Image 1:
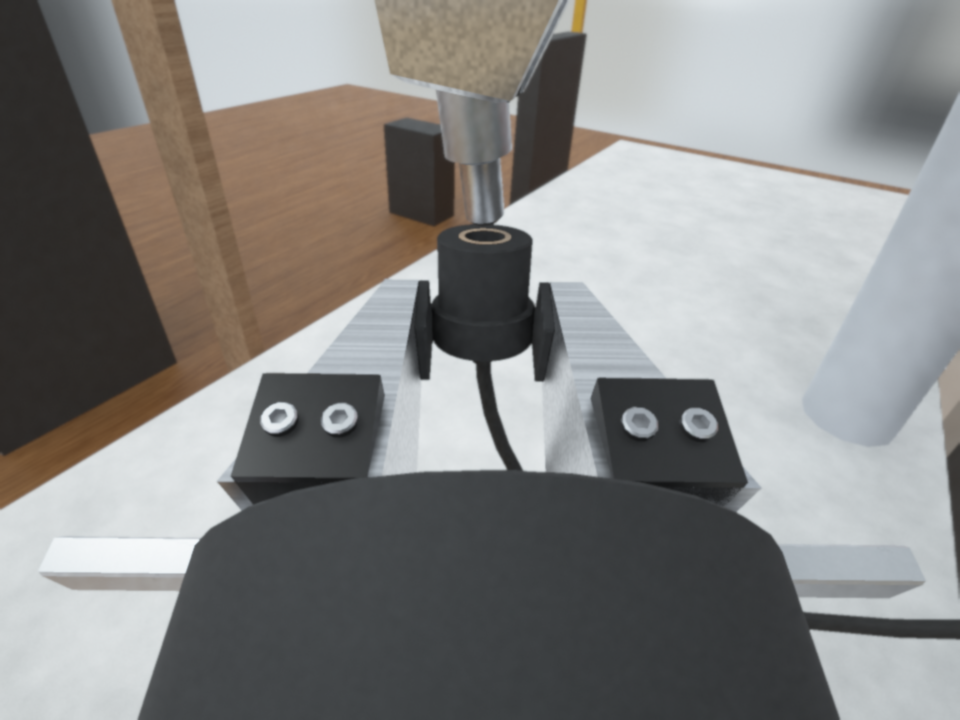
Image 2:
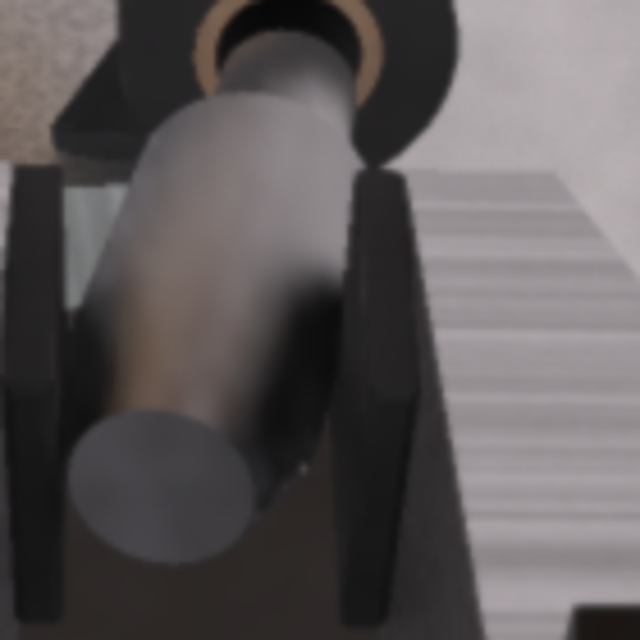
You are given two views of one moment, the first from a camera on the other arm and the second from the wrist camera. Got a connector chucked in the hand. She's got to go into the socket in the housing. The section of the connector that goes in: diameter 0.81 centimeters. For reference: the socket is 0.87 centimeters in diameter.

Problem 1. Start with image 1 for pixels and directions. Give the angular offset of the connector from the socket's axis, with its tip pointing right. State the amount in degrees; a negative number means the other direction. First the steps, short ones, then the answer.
Tip at x=485, y=220
20 mm back along its center line: x=474, y=117
If it were straight, that would be at x=488, y=113
The difference has a component of 13.1 px left
At about 5.39 px/mm, that's 13.1 / 5.39 = 2.4 mm
Its rear end leans asin(2.4 / 20) = 7° that way, so its tip points right
Answer: +7
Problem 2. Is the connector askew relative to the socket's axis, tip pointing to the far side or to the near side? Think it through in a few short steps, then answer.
If it were straight, the connector would be seen about 75° from end-on
It's seen about 66° from end-on
Its rear end leans 75 - 66 = 9° to the near side, so its tip points to the far side
Answer: far side
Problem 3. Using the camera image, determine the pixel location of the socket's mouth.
x=485, y=236
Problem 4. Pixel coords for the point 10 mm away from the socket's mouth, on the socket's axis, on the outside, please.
x=486, y=187
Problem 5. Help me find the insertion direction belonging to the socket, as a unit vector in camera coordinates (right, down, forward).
[-0.02, 0.87, 0.49]
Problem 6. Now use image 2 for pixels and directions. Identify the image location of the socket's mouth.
x=288, y=56
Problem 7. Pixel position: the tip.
x=290, y=86
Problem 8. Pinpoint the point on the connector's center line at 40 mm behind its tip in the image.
x=162, y=482
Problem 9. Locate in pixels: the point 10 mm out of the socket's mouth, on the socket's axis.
x=295, y=151
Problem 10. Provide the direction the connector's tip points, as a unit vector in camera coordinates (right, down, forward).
[0.16, -0.58, 0.80]
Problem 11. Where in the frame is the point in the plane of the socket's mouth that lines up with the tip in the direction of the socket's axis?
x=288, y=55
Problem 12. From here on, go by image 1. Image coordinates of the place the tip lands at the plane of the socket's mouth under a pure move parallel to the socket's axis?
x=485, y=236
